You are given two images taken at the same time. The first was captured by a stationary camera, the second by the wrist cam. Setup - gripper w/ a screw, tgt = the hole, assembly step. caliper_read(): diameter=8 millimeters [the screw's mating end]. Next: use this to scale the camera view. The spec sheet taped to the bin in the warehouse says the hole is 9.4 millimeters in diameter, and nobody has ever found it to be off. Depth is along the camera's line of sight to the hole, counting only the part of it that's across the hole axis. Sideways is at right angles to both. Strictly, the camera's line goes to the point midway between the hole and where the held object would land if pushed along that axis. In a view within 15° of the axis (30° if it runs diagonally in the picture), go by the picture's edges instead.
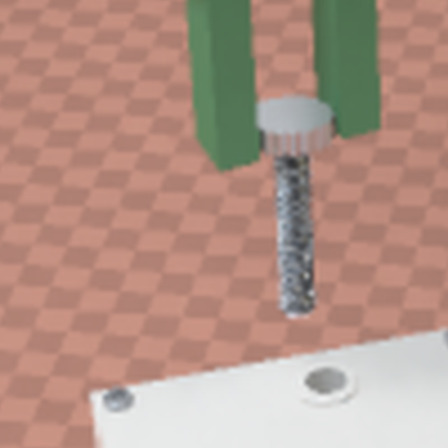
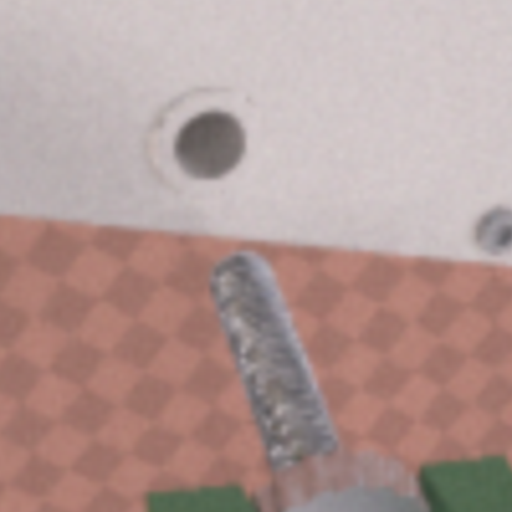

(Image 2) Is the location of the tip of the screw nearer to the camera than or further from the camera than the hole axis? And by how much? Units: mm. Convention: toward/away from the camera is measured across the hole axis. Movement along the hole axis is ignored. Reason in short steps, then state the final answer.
Image 2: tip at (239, 276), hole at (210, 145)
Image 1: tip at (298, 309), hole at (326, 380)
Let g be the gap along the axis, d the offset away from image 2's camera, and s the offset to the right in image 2
s ≈ -5.7 mm
In image 2 it looks 15.0 mm out along the axis: 0.49 g + 0.87 d + 0.03 s = 15.0
In image 1 it looks 16.2 mm out along the axis: 0.79 g + 0.36 d - 0.5 s = 16.2
Solving: g = 12.0 mm, d = 10.7 mm
So: further, 10.7 mm
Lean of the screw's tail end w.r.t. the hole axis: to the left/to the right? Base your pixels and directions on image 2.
left
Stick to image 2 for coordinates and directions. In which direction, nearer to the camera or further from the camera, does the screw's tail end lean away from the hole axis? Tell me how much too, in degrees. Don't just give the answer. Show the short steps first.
Tip at (239, 276)
30 mm back along its center line: (299, 439)
If it were straight, that would be at (320, 412)
The difference has a component of 12.7 px further from the camera
At about 7.26 px/mm, that's 12.7 / 7.26 = 1.7 mm
Its tail end leans asin(1.7 / 30) = 3° that way, so its tip points nearer to the camera
So: further, 3°
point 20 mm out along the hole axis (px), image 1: (321, 307)
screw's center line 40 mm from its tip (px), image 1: (291, 147)
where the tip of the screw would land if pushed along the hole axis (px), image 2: (212, 231)
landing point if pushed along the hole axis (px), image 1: (300, 352)
